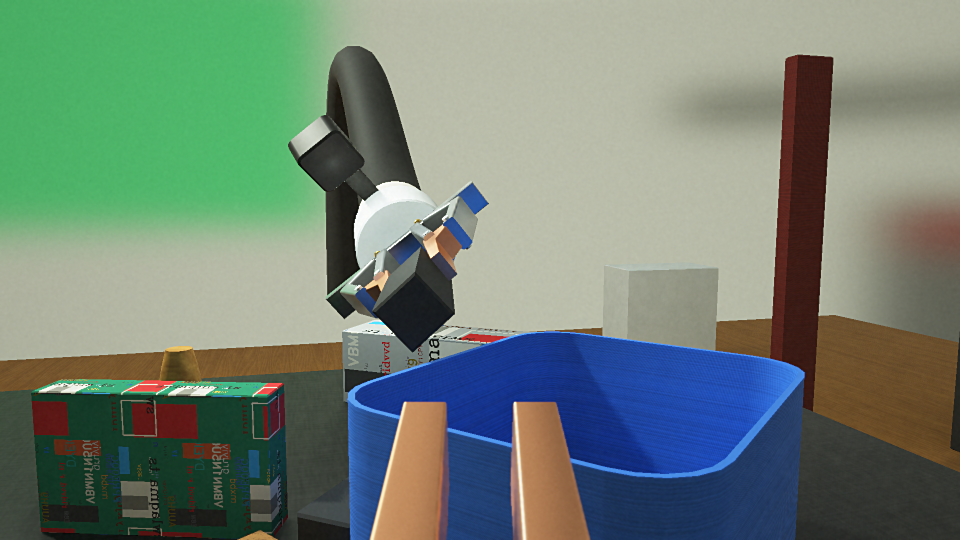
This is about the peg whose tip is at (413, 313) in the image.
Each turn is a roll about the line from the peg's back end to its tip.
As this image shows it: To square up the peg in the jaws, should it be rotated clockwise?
Yes
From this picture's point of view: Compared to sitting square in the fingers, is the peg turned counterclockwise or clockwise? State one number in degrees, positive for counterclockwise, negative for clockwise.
+4
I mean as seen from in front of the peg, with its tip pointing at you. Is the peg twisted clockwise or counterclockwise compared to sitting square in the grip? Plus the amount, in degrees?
Counterclockwise, 4°
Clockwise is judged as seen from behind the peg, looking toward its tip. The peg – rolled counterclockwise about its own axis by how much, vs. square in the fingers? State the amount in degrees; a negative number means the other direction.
-4
